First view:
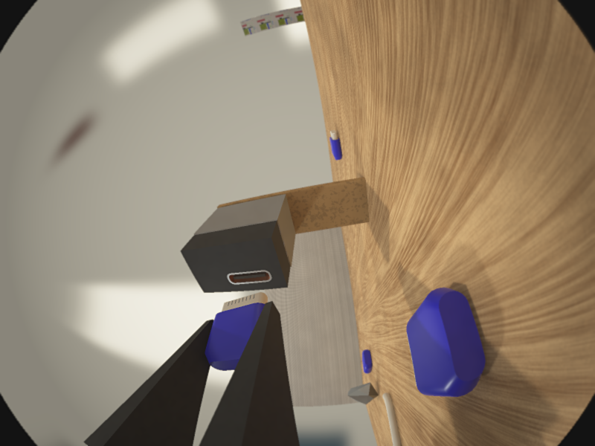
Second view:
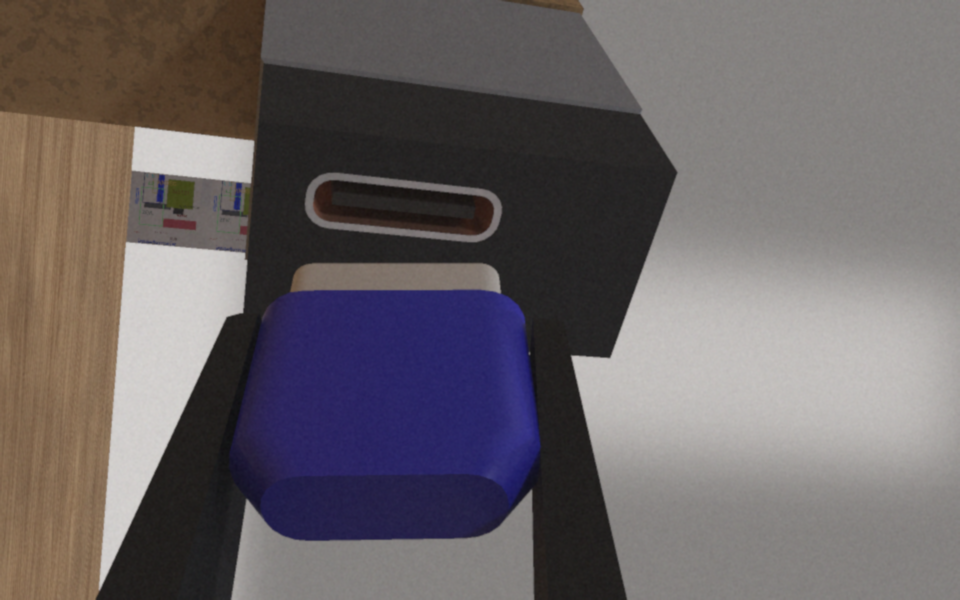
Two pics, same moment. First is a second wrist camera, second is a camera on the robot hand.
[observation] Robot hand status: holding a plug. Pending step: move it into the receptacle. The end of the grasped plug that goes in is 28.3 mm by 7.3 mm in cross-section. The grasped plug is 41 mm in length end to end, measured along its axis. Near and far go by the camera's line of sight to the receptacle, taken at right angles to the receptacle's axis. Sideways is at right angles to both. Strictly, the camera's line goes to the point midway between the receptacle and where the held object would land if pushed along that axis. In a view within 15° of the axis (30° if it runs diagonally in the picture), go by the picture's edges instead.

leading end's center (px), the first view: (244, 301)
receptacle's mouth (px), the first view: (248, 277)
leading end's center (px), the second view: (397, 284)
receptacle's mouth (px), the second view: (405, 208)
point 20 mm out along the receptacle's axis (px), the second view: (417, 281)
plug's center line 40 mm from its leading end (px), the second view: (386, 500)
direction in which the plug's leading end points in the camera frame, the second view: [-0.04, -0.58, 0.82]
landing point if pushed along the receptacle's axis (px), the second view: (386, 206)
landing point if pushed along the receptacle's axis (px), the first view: (252, 277)

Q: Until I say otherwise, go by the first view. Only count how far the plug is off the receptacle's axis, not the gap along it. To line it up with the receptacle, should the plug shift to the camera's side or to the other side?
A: the other side

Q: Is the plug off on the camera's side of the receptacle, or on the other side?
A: the camera's side

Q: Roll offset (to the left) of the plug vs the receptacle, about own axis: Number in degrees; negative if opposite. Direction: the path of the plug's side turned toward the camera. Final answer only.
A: +10

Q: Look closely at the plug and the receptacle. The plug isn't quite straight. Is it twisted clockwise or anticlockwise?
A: anticlockwise

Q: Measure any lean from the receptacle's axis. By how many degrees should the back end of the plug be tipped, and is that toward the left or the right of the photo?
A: 5°, toward the left.

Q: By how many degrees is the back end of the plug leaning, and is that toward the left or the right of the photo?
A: 5°, toward the right.

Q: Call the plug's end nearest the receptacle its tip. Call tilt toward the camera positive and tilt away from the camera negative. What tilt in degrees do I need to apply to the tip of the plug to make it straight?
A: +3°

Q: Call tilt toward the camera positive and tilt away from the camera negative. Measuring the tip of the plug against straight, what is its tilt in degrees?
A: -3°

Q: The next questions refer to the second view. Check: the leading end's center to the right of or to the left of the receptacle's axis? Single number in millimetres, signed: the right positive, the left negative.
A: -2.8

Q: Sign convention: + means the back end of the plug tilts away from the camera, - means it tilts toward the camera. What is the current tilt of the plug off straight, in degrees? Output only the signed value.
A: -2

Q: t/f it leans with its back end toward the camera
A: true
